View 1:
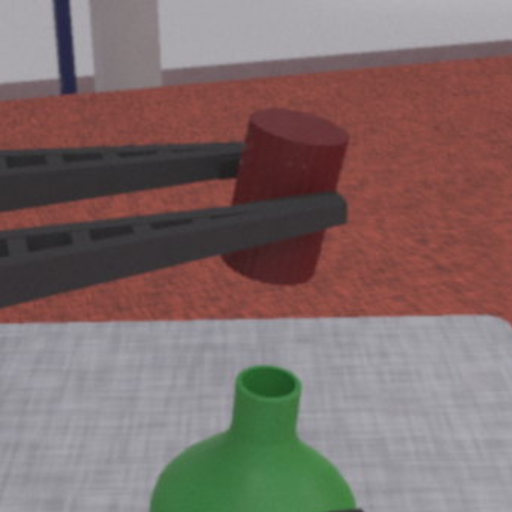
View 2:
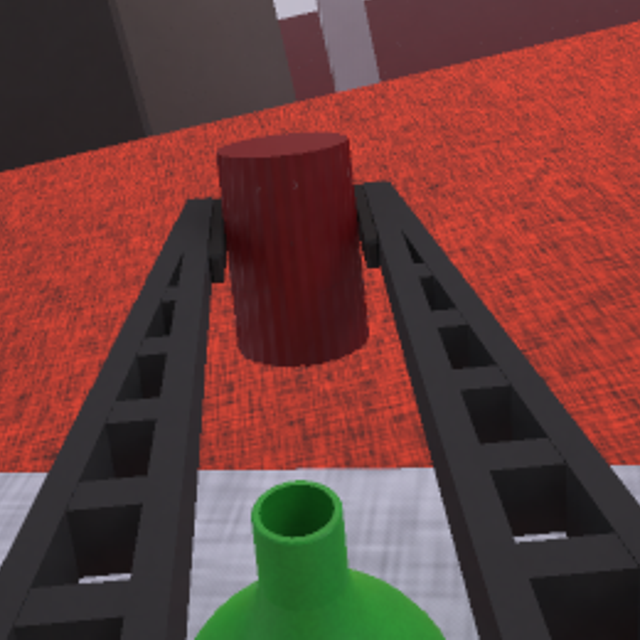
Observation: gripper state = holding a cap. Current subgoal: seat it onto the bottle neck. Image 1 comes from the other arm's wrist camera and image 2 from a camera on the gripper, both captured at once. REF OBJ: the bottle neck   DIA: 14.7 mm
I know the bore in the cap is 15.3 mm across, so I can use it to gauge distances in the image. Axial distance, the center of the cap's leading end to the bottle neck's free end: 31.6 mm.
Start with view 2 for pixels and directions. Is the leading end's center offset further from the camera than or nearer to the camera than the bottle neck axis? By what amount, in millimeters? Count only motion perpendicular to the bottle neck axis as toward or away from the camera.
4.6 mm nearer
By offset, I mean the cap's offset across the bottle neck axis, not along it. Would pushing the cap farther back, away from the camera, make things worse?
No
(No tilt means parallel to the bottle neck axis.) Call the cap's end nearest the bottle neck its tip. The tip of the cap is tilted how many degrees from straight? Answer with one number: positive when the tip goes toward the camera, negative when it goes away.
+7.0°
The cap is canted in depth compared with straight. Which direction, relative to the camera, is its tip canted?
Toward the camera
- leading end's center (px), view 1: [267, 263]
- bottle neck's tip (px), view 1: [268, 382]
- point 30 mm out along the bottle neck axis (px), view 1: [282, 260]
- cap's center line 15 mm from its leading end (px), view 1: [283, 194]
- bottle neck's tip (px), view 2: [296, 509]
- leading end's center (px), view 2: [303, 339]
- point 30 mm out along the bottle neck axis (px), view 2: [277, 336]
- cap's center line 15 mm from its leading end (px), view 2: [292, 239]
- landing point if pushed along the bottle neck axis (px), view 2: [322, 527]
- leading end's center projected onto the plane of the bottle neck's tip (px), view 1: [253, 393]
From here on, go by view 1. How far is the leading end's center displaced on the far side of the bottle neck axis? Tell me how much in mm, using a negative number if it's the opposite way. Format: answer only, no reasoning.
-5.2
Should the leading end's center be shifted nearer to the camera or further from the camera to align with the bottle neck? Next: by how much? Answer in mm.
5.2 mm further
